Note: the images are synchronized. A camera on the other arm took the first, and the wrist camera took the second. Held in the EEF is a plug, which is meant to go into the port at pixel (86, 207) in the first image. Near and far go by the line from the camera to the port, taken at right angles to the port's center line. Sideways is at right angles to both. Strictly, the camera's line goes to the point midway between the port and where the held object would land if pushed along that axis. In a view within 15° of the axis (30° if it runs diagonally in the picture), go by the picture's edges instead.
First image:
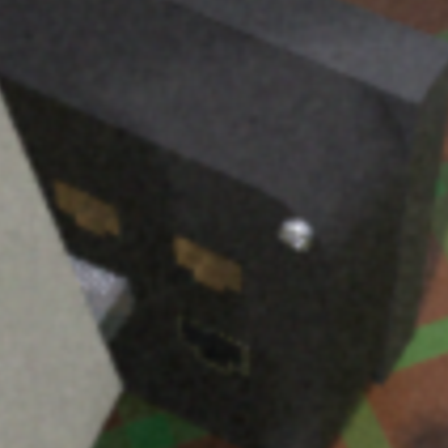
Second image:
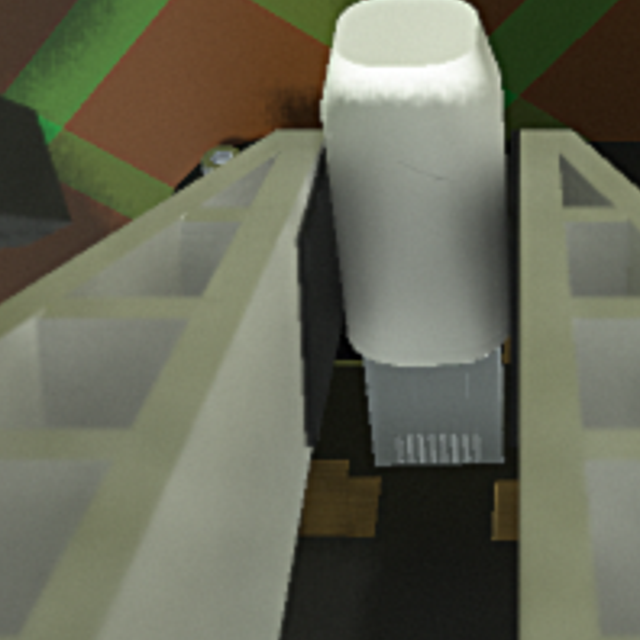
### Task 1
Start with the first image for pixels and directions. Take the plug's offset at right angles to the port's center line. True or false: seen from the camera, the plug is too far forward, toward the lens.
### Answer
True

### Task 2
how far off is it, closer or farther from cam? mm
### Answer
closer, 6 mm

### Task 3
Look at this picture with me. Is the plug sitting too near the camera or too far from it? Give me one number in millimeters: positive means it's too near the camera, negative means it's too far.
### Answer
+6 mm

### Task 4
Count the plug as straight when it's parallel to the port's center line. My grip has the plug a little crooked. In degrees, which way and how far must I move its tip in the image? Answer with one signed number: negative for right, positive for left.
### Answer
-4.2°

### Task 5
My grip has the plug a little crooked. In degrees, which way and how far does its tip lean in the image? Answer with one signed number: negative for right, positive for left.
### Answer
4.2°

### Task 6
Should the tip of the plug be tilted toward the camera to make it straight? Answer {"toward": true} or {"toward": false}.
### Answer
{"toward": false}

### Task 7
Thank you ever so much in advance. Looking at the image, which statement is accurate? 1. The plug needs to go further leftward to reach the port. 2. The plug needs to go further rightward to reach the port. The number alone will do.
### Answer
1
